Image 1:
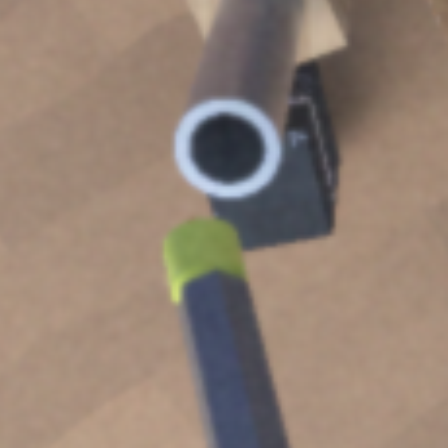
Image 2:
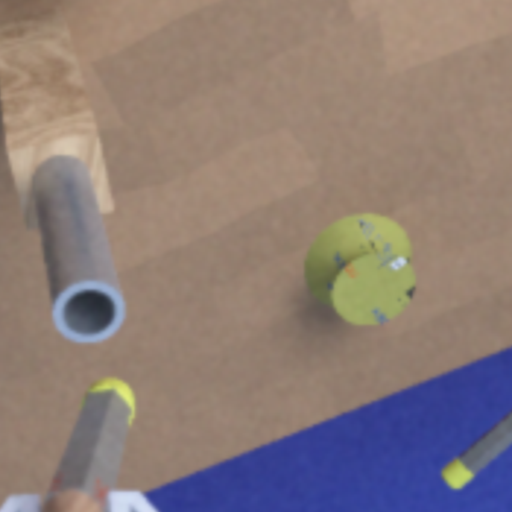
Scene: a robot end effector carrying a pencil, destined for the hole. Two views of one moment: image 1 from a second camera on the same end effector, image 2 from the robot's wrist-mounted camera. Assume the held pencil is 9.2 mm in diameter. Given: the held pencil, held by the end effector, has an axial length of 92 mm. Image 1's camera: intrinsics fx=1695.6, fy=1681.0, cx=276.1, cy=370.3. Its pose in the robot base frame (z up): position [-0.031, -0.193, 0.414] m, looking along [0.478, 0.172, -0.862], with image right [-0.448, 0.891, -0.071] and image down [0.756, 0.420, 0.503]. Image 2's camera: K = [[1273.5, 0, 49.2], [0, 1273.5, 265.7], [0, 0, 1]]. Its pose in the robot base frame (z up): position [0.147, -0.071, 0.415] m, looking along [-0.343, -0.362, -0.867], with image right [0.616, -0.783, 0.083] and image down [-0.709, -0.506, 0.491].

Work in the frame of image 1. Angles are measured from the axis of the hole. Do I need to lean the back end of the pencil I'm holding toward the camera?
Yes.
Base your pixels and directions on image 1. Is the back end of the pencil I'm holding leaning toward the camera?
No.
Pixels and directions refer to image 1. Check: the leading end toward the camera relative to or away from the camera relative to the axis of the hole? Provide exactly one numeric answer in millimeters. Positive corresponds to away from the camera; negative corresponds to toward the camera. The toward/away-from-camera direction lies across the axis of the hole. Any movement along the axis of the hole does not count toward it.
-0.5
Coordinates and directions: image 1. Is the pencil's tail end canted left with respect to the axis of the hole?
no
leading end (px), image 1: (199, 238)
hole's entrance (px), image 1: (227, 149)
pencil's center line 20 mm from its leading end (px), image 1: (228, 365)
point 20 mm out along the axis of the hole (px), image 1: (211, 210)
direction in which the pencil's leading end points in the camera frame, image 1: [-0.20, -0.78, 0.60]
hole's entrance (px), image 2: (89, 312)
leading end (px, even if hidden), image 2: (109, 402)
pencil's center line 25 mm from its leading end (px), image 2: (99, 432)
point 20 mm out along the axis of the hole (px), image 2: (101, 369)
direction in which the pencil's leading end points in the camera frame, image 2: [0.11, -0.09, 0.99]
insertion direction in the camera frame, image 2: [-0.08, -0.49, 0.87]
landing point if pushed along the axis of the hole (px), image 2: (91, 315)
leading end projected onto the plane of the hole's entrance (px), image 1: (223, 144)
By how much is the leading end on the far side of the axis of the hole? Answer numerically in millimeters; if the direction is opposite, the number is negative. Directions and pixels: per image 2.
0.8
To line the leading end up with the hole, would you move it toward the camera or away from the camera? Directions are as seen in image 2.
toward
